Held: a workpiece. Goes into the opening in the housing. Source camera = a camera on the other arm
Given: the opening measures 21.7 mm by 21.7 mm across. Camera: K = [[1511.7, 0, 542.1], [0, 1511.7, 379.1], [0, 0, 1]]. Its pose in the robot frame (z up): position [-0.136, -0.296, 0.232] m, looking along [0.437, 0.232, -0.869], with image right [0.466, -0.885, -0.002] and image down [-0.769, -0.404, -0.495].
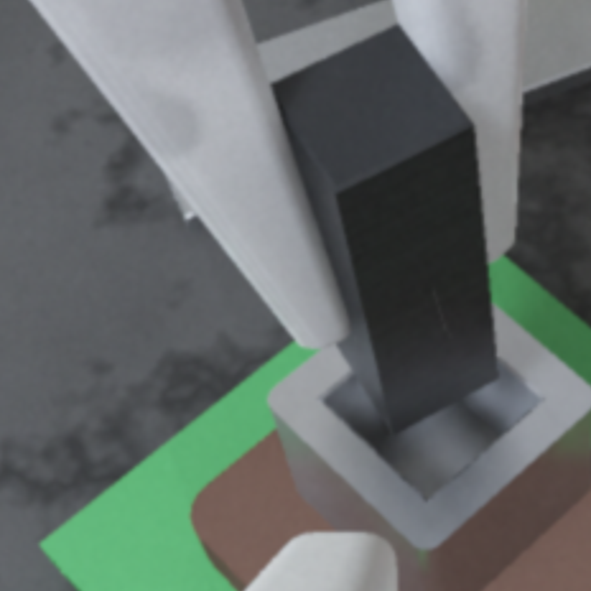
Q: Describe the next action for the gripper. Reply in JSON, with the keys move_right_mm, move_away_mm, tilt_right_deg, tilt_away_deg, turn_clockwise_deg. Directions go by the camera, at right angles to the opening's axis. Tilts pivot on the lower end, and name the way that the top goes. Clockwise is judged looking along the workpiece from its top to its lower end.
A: {"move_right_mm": 1.3, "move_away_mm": -1.8, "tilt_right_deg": 1, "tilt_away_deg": 1, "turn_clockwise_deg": -14}
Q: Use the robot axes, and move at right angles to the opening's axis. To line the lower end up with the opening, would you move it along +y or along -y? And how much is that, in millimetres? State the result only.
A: -y, 2.1 mm
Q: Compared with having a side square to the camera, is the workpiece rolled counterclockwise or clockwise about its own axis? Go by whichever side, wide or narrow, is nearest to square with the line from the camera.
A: Counterclockwise
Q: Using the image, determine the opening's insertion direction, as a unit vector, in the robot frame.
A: [0.00, 0.00, -1.00]
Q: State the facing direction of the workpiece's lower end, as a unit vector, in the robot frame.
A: [0.03, -0.01, -1.00]
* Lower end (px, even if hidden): (417, 363)
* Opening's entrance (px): (431, 397)
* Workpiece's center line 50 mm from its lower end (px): (373, 135)
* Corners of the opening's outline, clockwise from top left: (321, 398), (435, 304), (542, 397), (427, 497)
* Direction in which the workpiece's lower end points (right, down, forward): [0.02, 0.48, 0.88]
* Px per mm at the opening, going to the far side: 6.3
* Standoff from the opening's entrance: 6.8 mm
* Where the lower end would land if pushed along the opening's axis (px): (421, 388)
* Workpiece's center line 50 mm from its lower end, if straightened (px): (382, 128)
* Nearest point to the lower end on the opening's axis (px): (428, 373)
